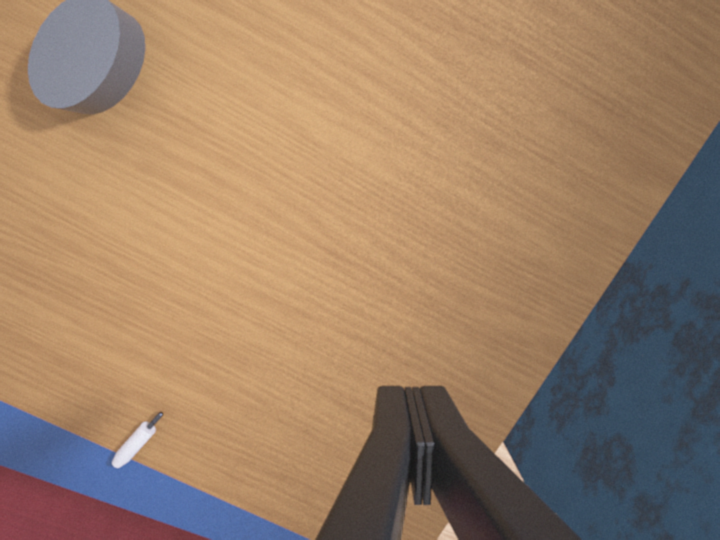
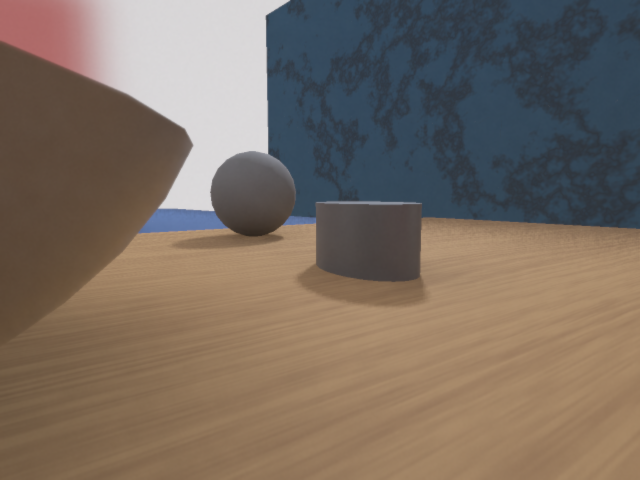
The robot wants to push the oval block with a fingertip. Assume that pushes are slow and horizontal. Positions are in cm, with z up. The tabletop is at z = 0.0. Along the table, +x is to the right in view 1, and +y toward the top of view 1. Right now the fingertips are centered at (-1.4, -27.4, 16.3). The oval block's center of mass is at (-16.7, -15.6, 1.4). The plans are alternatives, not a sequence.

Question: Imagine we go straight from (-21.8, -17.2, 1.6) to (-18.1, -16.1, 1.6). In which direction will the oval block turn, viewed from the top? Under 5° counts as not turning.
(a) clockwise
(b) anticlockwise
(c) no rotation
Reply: c

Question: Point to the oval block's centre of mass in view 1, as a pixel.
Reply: (89, 58)

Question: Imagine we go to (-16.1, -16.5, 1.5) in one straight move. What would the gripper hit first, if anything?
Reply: The oval block
